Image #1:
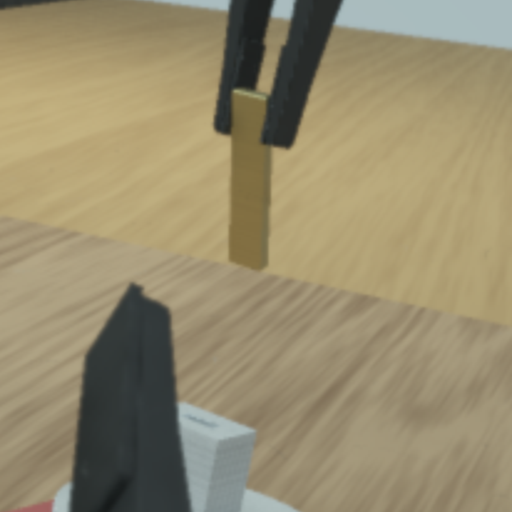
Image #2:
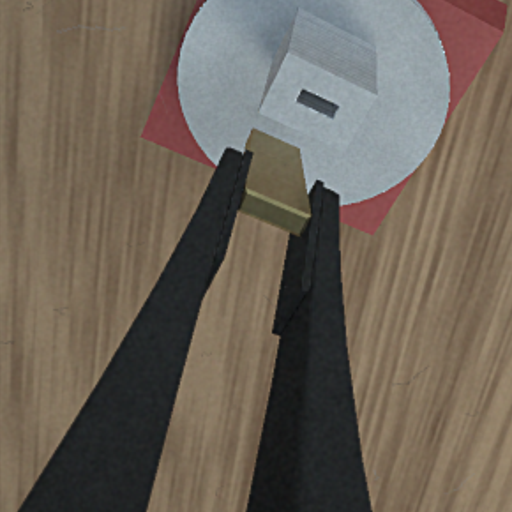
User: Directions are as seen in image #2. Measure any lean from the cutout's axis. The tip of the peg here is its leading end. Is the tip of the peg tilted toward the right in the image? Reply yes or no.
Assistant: no
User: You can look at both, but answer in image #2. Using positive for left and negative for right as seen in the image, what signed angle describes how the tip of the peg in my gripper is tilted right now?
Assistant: 4°
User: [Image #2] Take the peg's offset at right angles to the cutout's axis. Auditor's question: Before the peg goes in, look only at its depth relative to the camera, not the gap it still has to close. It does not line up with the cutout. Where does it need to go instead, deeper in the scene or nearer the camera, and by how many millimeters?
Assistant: Deeper in the scene, 9.3 mm
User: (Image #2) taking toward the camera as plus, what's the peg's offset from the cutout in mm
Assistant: +9.3 mm
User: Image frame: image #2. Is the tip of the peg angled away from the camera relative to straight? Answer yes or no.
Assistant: yes
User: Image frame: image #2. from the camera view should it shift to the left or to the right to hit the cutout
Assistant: to the right
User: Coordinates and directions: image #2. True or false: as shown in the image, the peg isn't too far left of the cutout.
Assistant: False
